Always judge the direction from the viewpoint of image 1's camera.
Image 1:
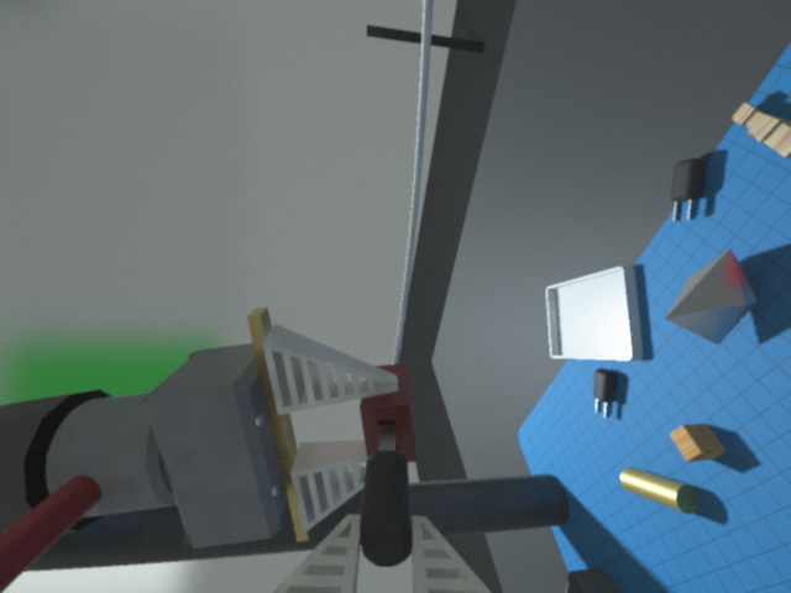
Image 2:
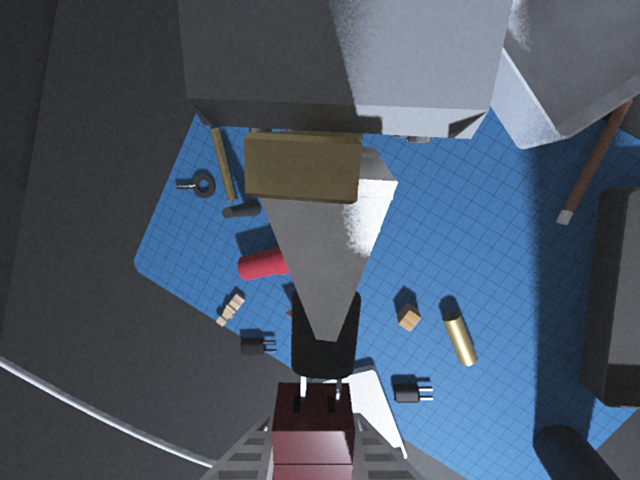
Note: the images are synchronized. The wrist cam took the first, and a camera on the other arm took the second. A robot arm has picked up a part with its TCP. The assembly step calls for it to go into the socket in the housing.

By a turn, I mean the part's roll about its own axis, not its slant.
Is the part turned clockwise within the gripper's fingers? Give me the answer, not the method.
No

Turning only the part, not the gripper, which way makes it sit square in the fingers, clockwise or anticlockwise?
Clockwise

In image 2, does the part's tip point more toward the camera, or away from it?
Away
